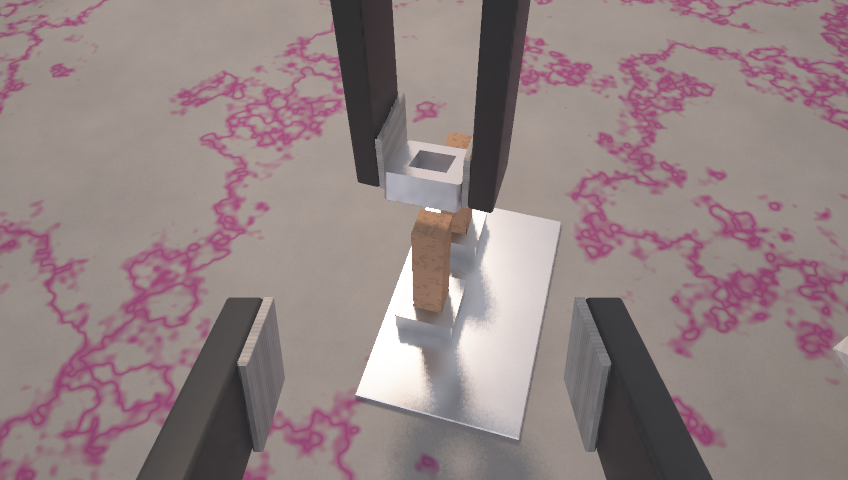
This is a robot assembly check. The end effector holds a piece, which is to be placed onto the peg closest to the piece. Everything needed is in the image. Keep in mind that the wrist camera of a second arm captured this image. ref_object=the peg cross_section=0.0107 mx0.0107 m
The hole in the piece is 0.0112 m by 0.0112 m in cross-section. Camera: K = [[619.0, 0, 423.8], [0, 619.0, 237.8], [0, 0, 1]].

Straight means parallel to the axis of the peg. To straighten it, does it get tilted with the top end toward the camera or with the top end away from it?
Top toward
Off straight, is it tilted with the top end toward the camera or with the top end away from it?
Top away
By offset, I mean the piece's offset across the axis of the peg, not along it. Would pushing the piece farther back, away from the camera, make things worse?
No
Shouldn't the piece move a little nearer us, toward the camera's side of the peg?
No
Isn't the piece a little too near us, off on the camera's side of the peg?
Yes
